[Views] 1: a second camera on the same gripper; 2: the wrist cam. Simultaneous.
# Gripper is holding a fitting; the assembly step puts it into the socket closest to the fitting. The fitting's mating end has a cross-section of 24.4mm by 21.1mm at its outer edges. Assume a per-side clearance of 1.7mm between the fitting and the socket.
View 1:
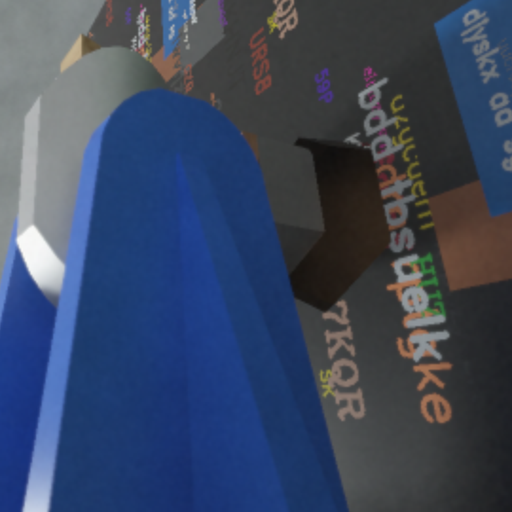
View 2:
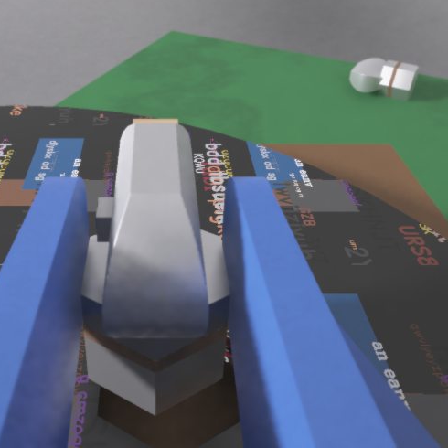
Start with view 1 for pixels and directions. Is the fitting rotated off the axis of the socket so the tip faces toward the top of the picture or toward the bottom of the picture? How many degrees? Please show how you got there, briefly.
Tip at x=268, y=214
30 mm back along its center line: x=90, y=178
If it were straight, that would be at x=90, y=178
The difference has a component of 0.0 px toward the top of the picture
At about 7.6 px/mm, that's 0.0 / 7.6 = 0.0 mm
Its rear end leans asin(0.0 / 30) = 0° that way
=> 0°
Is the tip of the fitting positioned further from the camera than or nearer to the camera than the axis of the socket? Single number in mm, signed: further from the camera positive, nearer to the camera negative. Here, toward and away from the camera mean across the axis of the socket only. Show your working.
View 1: tip at x=268, y=214, socket at x=311, y=219
View 2: tip at x=155, y=349, socket at x=172, y=376
Let g be the gap along the axis, d the offset away from view 1's camera, and s the offset downward in view 1
s ≈ 0.6 mm
In view 1 it looks 6.1 mm out along the axis: 0.71 g + 0.7 d = 6.1
In view 2 it looks -3.0 mm across the axis (right is positive): -0.91 d - 0.4 s = -3.0
Solving: g = 5.6 mm, d = 3.0 mm
=> +3.0
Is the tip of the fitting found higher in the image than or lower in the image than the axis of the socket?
Lower
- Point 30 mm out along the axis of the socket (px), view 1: x=139, y=183
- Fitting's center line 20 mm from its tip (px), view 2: x=155, y=259
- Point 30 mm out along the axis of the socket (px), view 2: x=175, y=240
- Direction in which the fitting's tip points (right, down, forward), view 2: [0.00, 0.88, 0.47]
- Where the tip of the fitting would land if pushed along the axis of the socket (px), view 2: x=155, y=372
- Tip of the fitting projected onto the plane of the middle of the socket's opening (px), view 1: x=296, y=220
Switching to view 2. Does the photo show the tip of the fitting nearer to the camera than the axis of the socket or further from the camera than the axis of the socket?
Further
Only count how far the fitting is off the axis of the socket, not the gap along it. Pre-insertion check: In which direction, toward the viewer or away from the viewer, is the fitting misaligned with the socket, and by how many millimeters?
Away from the viewer, 0.7 mm
